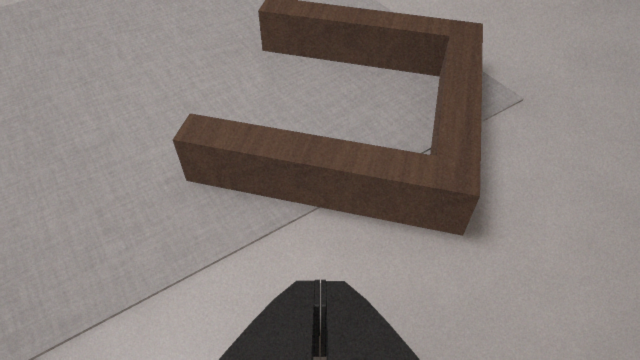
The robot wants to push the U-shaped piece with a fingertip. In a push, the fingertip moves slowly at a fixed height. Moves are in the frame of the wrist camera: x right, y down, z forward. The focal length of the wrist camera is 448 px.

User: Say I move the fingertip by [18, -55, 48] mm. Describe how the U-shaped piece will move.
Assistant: It slides along with almost no turn.

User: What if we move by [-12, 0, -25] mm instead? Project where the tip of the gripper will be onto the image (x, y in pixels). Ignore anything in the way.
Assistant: [275, 327]
